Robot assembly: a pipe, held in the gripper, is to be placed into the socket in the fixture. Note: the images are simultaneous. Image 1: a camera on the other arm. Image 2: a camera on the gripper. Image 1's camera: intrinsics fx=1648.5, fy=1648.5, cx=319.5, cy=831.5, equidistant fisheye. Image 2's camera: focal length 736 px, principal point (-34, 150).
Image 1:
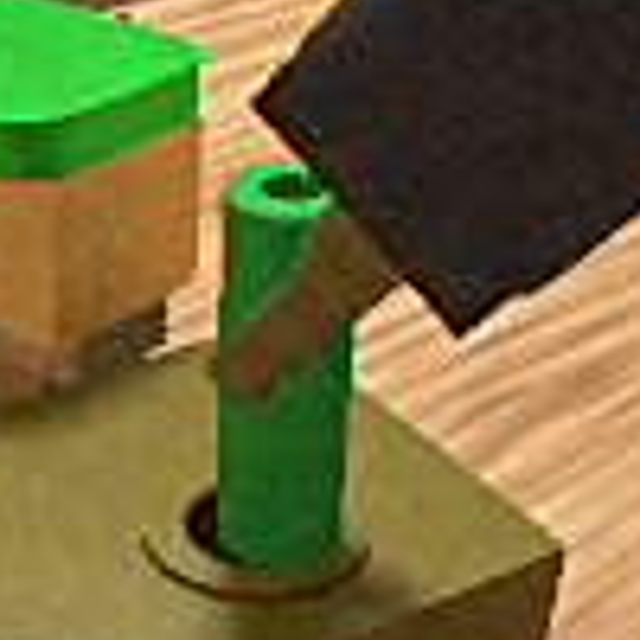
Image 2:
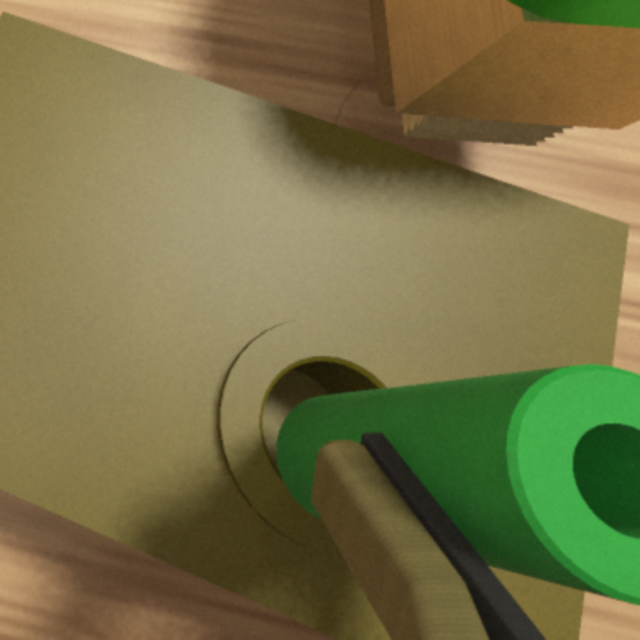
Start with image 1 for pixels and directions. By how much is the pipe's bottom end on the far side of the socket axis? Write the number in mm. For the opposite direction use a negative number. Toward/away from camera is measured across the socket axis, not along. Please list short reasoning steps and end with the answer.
Image 1: tip at (278, 529), socket at (256, 521)
Image 2: tip at (338, 459), socket at (334, 431)
Let g be the gap along the axis, d the offset away from image 1's camera, and s the offset to the right in image 1
s ≈ 3.1 mm
In image 1 it looks -0.8 mm out along the axis: 0.8 g + 0.59 d = -0.8
In image 2 it looks 3.7 mm across the axis (down is positive): -0.55 d + 0.84 s = 3.7
Solving: g = 0.5 mm, d = -2.0 mm
So: -2.0

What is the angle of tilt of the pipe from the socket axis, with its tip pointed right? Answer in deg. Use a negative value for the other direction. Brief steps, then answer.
Tip at (278, 529)
50 mm back along its center line: (292, 198)
If it were straight, that would be at (305, 200)
The difference has a component of 13.2 px left
At about 8.34 px/mm, that's 13.2 / 8.34 = 1.6 mm
Its rear end leans asin(1.6 / 50) = 2° that way, so its tip points right
So: 2

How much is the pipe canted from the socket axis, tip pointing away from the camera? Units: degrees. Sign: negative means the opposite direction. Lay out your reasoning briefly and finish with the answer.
If it were straight, the pipe would be seen about 53° from end-on
It's seen about 54° from end-on
Its rear end leans 54 - 53 = 1° away from the camera, so its tip points toward the camera
So: -1
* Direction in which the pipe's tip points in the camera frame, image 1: [-0.05, 0.69, 0.72]
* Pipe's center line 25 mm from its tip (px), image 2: (436, 466)
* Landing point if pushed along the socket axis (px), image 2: (336, 459)
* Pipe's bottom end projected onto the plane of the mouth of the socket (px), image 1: (278, 531)

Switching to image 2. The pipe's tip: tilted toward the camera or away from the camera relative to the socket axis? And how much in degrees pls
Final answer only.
1° away

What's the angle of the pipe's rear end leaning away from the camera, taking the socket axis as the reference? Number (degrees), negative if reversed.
-1
